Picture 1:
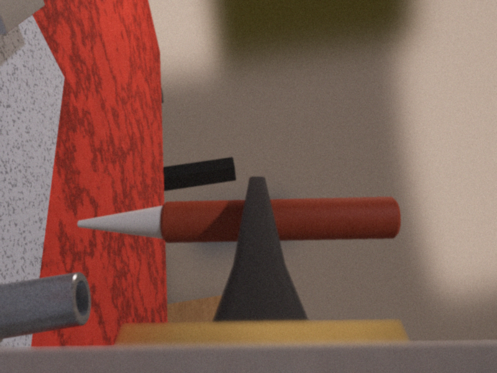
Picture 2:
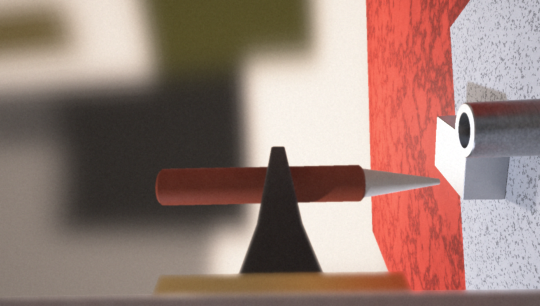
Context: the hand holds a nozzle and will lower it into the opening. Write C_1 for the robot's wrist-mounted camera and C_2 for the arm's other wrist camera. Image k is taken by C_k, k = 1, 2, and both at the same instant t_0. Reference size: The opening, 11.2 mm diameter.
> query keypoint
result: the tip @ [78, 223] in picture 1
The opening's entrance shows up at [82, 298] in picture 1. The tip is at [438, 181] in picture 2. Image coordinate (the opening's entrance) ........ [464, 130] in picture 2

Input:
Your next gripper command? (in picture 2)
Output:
Swing the nozzle's tail end 9 degrees further from the camera, pivoting on its tip. Shift the nozzle 16.2 mm toward the top of the picture and 17.1 mm nearer to the camera. Then slide it straight in.
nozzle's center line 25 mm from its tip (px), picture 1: [158, 222]
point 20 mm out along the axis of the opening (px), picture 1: [145, 287]
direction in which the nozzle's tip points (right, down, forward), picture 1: [-1.00, 0.02, 0.02]
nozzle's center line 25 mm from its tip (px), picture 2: [366, 182]
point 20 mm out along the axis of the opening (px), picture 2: [394, 133]
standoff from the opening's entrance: 3.2 mm
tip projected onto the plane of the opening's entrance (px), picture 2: [448, 181]
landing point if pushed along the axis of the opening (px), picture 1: [68, 225]
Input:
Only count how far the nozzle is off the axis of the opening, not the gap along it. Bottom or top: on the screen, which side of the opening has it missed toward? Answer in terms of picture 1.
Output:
top
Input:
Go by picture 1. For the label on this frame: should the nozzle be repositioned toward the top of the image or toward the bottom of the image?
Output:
Bottom
